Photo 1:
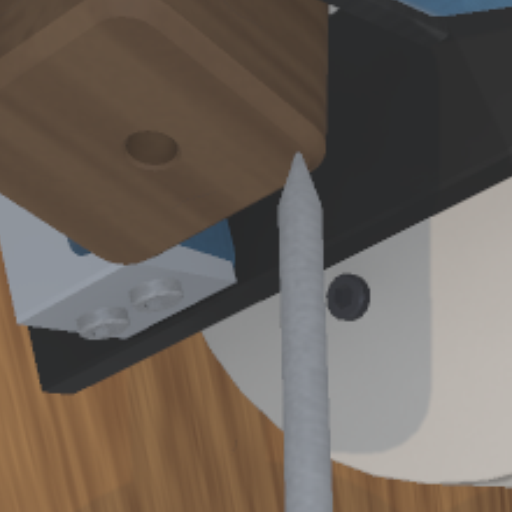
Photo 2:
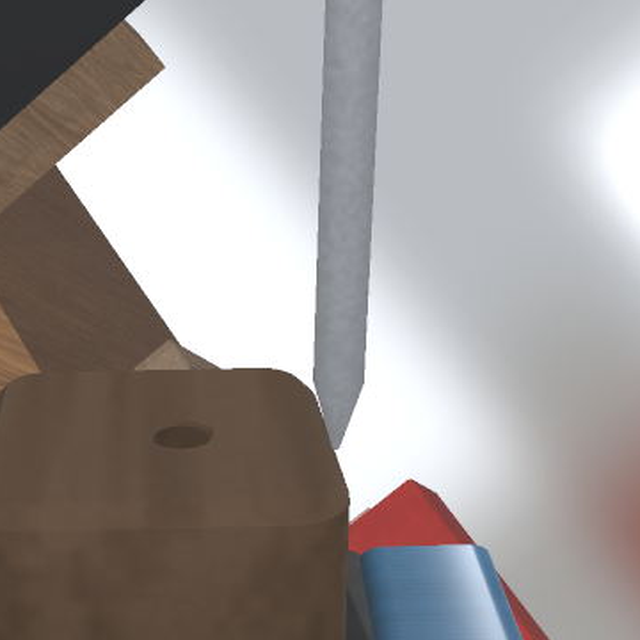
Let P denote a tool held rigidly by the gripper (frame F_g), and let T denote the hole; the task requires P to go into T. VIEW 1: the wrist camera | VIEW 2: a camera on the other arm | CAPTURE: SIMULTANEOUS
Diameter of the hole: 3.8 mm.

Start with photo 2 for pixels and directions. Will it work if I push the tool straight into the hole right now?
Not yet. Swing the tool's tail end 4 degrees away from the camera, pivoting on its tip. Shift the tool 10 mm left and 5 mm away from the camera. Then guide it straight in.
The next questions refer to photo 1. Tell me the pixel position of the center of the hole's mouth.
(151, 150)
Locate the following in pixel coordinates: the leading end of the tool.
(298, 154)
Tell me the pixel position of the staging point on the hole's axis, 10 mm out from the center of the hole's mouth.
(142, 259)
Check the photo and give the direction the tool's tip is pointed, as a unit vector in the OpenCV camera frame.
[-0.04, -0.90, 0.43]
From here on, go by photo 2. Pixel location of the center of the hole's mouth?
(181, 434)
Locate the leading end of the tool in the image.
(335, 447)
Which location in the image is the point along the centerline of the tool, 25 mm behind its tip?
(351, 52)
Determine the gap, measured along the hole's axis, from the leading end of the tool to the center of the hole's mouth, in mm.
2 mm
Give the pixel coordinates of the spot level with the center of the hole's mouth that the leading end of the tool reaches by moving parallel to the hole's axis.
(335, 470)
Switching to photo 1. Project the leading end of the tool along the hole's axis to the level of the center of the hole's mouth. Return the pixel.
(298, 137)
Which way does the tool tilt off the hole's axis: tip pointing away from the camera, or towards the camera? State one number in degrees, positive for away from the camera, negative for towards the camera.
-3
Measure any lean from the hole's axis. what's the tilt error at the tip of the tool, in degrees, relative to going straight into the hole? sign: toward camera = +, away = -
+3°
